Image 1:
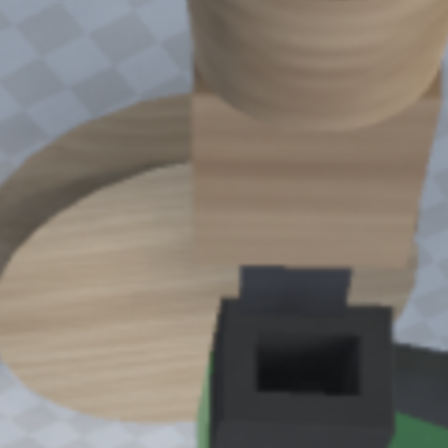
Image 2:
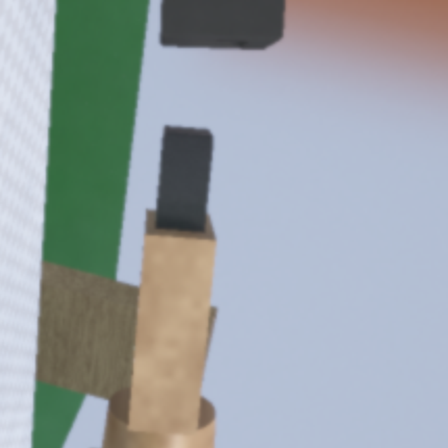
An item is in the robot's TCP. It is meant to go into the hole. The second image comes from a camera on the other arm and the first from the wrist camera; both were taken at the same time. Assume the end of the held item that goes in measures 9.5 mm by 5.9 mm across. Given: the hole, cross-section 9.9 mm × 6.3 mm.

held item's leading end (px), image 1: (291, 288)
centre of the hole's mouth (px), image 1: (308, 363)
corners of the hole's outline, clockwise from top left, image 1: (256, 329), (359, 335), (359, 396), (255, 391)
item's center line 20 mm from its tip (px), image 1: (304, 166)
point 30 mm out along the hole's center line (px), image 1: (359, 211)
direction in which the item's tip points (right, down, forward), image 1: [0.00, 0.31, 0.95]
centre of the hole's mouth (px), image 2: (216, 44)
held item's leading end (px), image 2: (187, 130)
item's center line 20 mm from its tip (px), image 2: (172, 291)
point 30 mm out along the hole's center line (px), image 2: (205, 299)
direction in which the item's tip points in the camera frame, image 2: [0.08, -0.96, -0.27]
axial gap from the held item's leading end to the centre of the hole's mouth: 10 mm
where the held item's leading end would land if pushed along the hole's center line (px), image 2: (191, 45)
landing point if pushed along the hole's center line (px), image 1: (278, 333)

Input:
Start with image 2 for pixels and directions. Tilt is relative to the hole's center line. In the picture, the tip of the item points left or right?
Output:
right

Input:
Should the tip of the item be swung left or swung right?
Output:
It should be swung left.

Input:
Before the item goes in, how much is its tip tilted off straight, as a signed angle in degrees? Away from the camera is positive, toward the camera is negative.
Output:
-4.2°

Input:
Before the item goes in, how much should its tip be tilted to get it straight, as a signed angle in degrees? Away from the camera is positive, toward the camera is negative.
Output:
+4.2°

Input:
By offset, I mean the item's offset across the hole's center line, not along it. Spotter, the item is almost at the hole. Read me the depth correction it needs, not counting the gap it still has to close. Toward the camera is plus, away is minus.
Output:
+3 mm

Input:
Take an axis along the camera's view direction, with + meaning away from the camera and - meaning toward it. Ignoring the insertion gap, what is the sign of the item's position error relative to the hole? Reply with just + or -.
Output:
+

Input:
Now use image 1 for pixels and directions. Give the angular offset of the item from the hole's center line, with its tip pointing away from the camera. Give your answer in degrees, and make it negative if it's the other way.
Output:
-1.6

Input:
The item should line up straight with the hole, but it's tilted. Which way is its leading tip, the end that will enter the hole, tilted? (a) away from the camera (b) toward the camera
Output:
b
